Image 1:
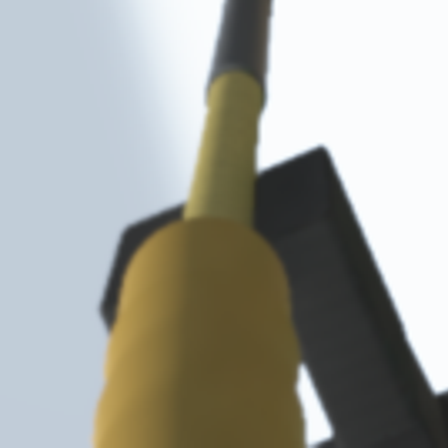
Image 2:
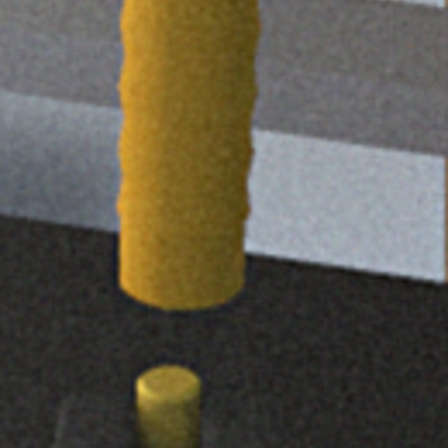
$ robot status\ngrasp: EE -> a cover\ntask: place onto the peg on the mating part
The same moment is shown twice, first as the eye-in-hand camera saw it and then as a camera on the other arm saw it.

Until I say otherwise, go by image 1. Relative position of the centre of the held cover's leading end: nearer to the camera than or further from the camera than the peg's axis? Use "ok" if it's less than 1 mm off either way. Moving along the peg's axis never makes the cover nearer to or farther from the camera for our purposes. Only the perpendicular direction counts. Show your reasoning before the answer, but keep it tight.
Image 1: leading end at [205, 298], peg at [212, 270]
Image 2: leading end at [181, 279], peg at [168, 380]
Let g be the gap along the axis, d the offset away from image 1's camera, and s the offset to the right in image 1
s ≈ -0.3 mm
In image 1 it looks 2.5 mm out along the axis: 0.46 g + 0.89 d = 2.5
In image 2 it looks 13.4 mm out along the axis: 0.87 g - 0.43 d - 0.26 s = 13.4
Solving: g = 13.3 mm, d = -4.1 mm
Final answer: Nearer
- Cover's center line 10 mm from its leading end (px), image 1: [203, 362]
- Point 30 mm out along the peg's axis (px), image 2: [167, 174]
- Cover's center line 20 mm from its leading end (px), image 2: [186, 143]
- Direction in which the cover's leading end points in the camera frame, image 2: [-0.04, 0.95, 0.31]
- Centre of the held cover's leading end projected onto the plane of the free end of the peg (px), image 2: [182, 366]
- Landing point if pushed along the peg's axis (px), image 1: [214, 233]
